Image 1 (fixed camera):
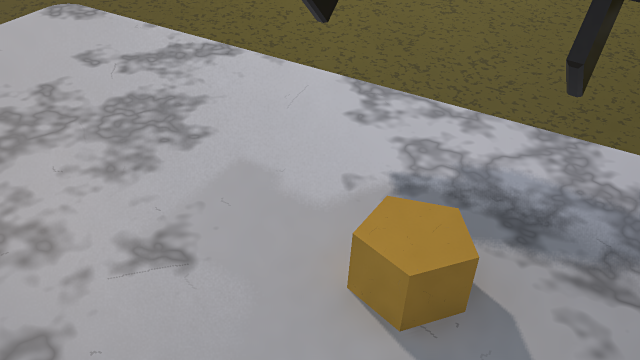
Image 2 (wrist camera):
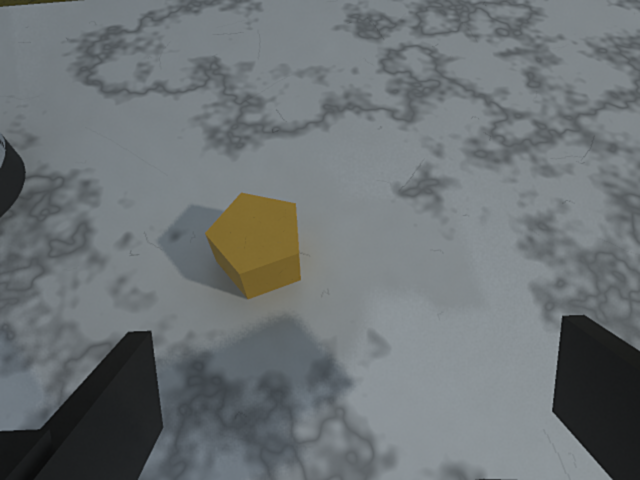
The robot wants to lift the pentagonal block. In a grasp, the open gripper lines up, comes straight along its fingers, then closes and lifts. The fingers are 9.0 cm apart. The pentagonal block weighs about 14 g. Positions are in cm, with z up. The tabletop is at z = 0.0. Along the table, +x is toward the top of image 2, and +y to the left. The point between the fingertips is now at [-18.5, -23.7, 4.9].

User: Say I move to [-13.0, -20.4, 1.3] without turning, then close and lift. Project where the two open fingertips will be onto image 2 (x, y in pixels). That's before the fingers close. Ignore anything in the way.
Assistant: [130, 248] and [378, 240]

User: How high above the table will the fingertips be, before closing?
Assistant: 1.3 cm

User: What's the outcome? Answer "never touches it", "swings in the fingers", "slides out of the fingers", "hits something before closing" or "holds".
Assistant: holds
